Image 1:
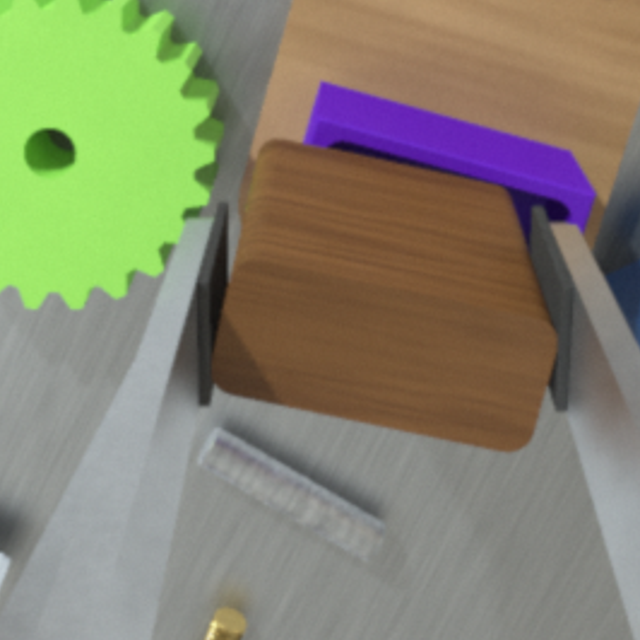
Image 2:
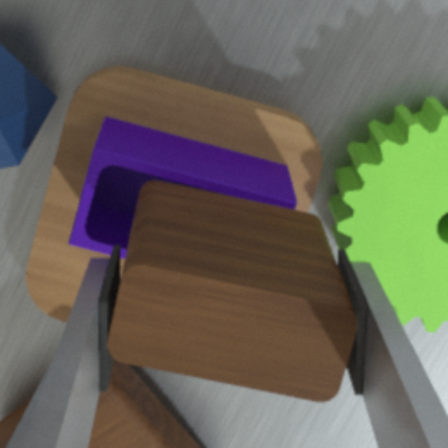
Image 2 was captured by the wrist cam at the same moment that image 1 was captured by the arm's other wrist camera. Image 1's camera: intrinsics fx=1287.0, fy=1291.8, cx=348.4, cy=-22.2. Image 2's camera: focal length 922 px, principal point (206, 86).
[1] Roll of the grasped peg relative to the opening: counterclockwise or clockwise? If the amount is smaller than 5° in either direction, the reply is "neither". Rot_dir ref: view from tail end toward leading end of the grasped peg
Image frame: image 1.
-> neither
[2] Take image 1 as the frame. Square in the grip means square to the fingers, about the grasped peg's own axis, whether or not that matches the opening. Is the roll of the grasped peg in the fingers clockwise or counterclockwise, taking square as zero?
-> Clockwise
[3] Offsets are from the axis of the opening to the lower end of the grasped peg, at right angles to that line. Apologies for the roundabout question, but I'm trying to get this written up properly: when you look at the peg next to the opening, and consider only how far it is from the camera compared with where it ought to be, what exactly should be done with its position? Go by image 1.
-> Move it farther from the camera
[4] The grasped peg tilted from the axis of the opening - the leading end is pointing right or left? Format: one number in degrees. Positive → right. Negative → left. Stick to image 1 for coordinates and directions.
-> 0
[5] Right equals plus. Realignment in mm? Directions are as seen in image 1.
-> 8.1 mm
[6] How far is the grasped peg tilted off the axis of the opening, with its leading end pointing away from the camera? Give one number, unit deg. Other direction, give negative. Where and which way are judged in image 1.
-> -2
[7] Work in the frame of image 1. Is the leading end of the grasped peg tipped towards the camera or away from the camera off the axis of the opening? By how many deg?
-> Towards, 2°
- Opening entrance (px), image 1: (436, 224)
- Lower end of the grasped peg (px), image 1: (376, 215)
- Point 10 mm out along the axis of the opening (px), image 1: (441, 250)
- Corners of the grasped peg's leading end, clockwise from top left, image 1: (262, 134), (516, 189), (488, 295), (238, 241)
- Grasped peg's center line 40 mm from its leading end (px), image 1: (383, 352)
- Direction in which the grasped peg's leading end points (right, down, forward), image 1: [0.00, -0.19, 0.98]
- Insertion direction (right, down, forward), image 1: [0.00, -0.15, 0.99]
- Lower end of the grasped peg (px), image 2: (225, 235)
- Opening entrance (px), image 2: (182, 224)
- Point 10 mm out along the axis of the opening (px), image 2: (180, 245)
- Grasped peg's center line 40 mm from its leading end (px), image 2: (232, 331)
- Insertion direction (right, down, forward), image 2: [0.00, -0.25, 0.97]
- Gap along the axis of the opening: 1.4 mm
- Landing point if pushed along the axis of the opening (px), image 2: (225, 232)
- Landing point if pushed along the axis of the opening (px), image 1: (376, 212)
